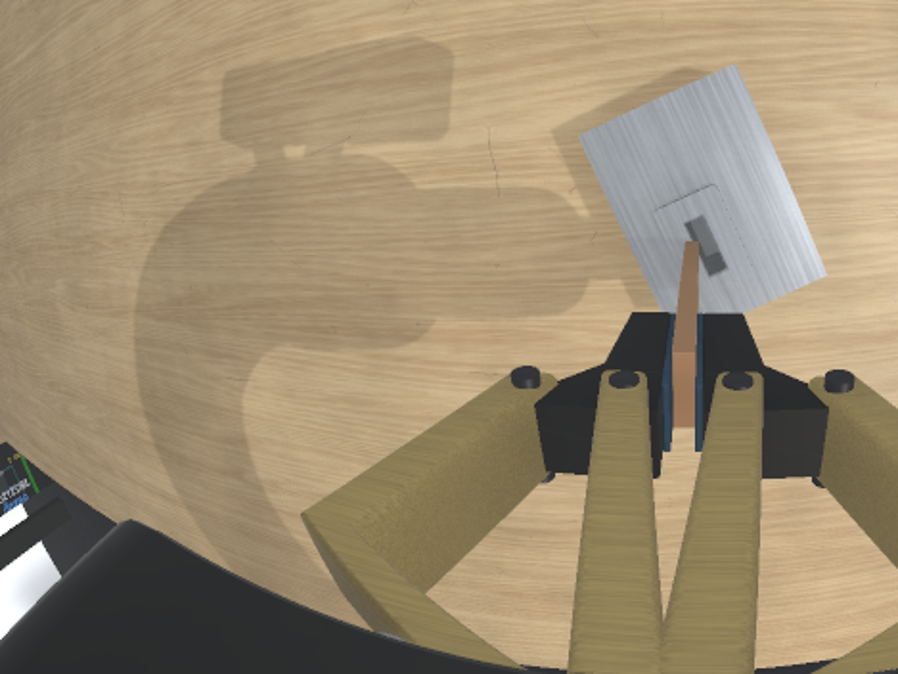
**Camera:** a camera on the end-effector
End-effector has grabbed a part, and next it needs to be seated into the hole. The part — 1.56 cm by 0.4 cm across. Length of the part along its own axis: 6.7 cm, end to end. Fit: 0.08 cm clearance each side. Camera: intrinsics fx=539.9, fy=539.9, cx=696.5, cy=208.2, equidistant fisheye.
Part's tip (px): [692, 267]
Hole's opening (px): [706, 246]
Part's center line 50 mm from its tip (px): [687, 347]
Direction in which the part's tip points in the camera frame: [0.01, -0.21, 0.98]
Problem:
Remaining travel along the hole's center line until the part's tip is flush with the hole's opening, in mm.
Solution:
Unclear when looking along the axis: about 0 to 16 mm. A side view would settle it.
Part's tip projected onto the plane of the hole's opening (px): [692, 264]
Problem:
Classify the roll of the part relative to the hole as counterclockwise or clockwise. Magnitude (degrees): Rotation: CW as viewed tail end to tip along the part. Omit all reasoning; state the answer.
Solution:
Clockwise, 24.5 deg
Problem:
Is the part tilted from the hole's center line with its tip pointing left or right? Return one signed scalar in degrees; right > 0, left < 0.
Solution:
1.5
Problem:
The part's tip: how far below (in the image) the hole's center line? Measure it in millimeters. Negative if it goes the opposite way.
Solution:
5.4
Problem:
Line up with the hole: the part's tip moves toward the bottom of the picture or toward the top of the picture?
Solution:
Up
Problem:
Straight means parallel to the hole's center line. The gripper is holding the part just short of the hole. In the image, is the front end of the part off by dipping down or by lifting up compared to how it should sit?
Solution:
up
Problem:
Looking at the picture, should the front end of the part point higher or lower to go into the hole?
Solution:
lower
